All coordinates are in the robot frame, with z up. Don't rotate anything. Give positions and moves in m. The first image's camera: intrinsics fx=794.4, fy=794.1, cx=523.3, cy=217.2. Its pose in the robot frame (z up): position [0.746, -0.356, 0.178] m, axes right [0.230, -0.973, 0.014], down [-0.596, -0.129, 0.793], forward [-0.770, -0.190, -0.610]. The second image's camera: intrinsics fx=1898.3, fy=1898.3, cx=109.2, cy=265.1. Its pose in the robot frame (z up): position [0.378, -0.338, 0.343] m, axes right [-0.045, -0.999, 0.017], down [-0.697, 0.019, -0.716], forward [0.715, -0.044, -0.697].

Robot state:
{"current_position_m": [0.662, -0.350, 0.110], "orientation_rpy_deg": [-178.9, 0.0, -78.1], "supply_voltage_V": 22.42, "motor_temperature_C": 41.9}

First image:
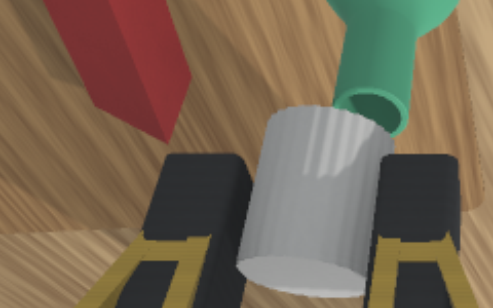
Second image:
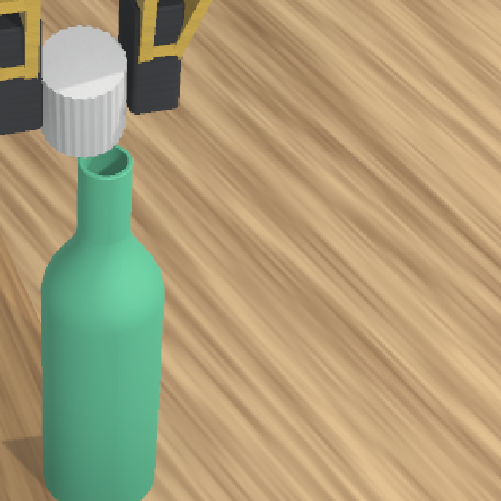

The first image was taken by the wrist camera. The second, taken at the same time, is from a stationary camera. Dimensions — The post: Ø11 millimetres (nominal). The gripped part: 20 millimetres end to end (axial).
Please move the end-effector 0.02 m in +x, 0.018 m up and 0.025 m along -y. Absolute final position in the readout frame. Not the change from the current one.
[0.682, -0.375, 0.128]
